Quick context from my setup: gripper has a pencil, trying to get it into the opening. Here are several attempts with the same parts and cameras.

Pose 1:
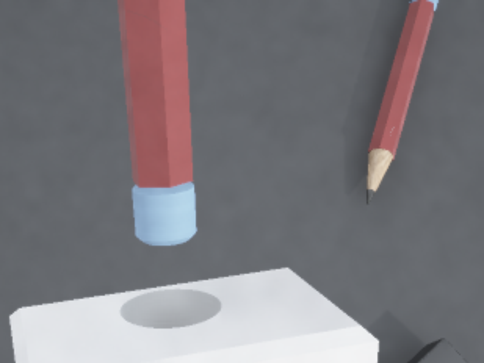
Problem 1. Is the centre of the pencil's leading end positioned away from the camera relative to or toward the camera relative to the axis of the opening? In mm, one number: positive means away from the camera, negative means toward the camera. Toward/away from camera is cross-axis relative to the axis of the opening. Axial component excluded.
2.4

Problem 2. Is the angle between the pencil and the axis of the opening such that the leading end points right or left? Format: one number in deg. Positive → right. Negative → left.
0

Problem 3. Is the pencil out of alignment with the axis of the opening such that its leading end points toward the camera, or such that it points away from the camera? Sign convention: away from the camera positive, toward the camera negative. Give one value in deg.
0
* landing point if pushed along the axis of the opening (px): (170, 302)

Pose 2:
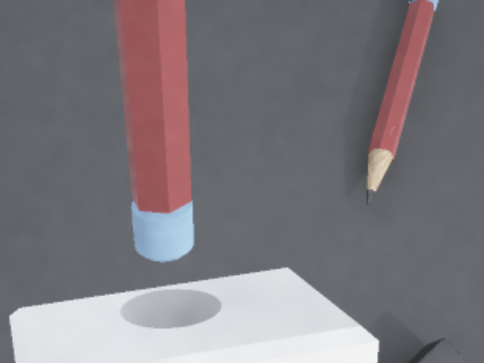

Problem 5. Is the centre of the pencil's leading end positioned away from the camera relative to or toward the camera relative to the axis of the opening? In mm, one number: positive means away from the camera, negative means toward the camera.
5.2

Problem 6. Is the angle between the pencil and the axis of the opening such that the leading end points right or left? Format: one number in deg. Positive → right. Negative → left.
0

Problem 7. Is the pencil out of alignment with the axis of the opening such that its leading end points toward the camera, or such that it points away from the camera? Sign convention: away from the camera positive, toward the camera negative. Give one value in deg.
15
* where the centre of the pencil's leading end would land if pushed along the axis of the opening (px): (167, 296)

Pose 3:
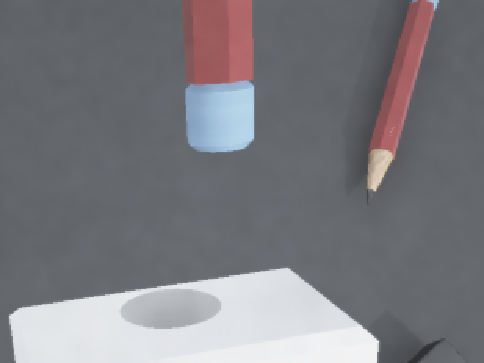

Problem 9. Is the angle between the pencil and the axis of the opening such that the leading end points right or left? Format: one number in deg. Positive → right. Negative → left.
0

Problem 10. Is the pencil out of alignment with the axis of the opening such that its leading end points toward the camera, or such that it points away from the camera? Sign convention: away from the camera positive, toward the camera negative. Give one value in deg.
0
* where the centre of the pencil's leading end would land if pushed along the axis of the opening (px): (225, 303)

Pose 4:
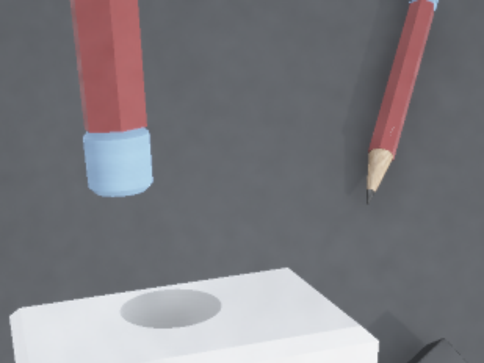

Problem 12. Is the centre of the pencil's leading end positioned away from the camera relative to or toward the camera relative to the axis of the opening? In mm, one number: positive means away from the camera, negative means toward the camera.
-0.5

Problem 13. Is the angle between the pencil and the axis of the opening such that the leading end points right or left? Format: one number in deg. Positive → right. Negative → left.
0

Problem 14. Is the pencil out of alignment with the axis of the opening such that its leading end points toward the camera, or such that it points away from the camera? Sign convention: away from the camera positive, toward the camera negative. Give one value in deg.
0
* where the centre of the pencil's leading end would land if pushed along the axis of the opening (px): (132, 311)

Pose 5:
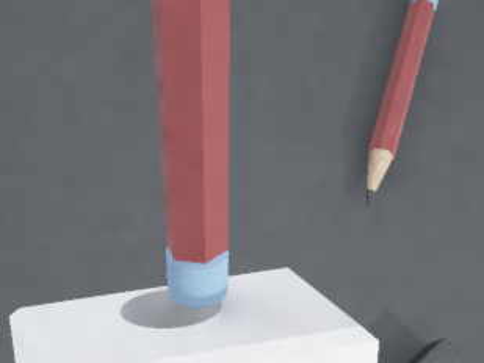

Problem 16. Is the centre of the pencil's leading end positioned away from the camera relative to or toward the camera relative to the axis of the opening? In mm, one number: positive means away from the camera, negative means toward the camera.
0.0

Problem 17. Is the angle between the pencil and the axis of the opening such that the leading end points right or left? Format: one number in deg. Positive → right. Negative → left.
-1

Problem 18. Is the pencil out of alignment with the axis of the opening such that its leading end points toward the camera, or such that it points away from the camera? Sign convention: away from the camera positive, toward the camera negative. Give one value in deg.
17
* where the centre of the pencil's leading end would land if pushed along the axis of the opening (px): (198, 305)

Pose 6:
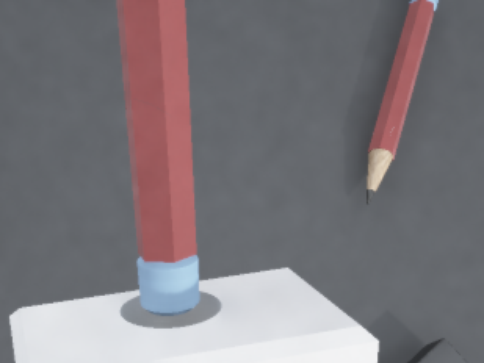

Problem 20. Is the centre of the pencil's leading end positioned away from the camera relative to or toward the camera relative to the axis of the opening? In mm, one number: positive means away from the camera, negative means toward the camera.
0.0

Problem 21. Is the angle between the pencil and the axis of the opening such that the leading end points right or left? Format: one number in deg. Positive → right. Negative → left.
0

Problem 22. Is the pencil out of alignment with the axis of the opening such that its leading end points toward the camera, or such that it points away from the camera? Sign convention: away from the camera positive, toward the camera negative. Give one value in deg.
0
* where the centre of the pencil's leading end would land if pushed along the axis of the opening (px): (170, 307)

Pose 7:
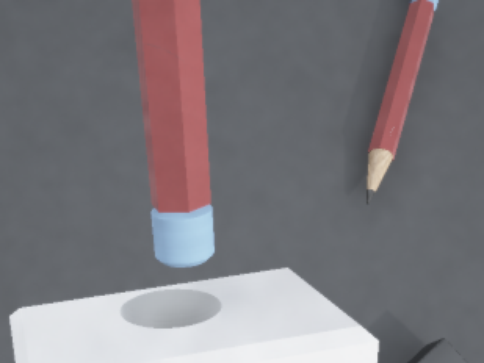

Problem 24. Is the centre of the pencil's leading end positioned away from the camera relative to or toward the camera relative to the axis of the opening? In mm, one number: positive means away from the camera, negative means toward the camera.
3.4

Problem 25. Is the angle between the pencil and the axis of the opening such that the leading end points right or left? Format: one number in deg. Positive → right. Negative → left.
1

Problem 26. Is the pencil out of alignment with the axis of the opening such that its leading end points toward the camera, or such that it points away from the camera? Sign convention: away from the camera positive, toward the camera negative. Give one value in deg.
3
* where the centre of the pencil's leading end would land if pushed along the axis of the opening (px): (187, 298)

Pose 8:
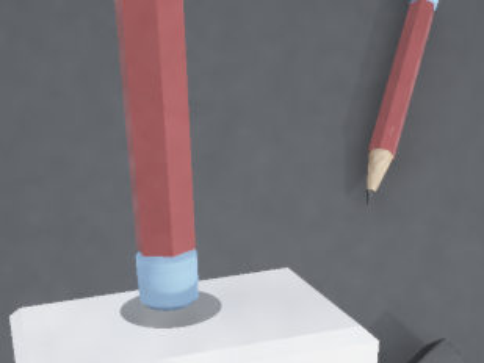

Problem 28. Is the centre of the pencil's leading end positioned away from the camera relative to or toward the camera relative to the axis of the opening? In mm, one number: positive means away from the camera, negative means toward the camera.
-0.1

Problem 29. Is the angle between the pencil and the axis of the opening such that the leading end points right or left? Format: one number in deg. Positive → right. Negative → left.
0

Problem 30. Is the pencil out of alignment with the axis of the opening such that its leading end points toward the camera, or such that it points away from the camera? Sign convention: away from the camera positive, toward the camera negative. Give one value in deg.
0
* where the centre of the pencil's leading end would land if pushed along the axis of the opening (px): (169, 307)
